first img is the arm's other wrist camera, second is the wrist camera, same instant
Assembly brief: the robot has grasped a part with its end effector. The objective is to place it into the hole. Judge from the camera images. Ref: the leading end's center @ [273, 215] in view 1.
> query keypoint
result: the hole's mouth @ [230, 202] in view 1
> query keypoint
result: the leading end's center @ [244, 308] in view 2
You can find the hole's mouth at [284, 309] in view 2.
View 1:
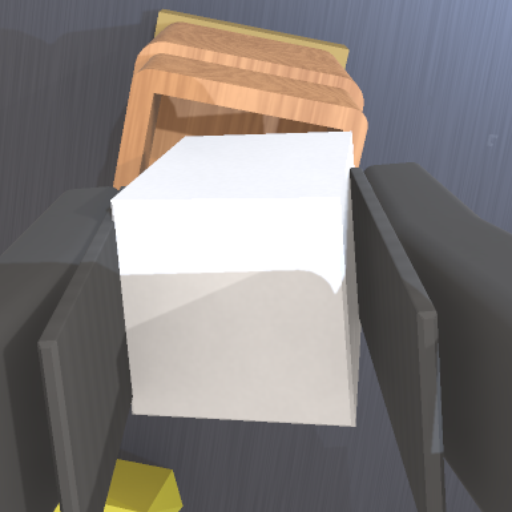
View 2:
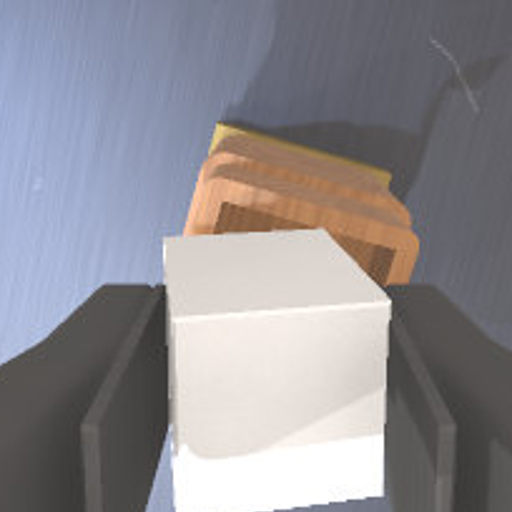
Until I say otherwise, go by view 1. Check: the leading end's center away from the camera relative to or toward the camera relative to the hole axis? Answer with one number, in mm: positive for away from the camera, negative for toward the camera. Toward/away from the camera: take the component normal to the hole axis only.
1.0
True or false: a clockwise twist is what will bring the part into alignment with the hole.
True
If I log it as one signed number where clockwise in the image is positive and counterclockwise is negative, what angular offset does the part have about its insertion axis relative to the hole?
-16°
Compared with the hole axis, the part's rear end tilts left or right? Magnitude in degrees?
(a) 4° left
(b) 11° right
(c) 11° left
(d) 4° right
c
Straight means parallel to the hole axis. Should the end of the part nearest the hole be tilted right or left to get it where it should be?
left
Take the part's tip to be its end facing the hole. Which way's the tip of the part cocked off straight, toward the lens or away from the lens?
Away
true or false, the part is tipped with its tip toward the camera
false
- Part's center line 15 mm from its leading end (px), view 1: [254, 256]
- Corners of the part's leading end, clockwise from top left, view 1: [188, 138], [349, 133], [359, 293], [202, 290]
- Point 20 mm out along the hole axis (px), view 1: [226, 261]
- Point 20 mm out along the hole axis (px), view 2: [288, 365]
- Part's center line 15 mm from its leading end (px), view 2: [261, 352]
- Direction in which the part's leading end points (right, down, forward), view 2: [-0.19, -0.18, 0.96]
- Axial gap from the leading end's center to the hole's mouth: 3.0 mm
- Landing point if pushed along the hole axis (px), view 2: [245, 301]
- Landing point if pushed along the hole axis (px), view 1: [272, 207]
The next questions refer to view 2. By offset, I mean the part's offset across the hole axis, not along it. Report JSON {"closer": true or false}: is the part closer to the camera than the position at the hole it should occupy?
{"closer": true}
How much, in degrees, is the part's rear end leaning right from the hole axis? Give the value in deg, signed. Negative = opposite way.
11
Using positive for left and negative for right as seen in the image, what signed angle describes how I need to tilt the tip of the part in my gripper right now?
-11°
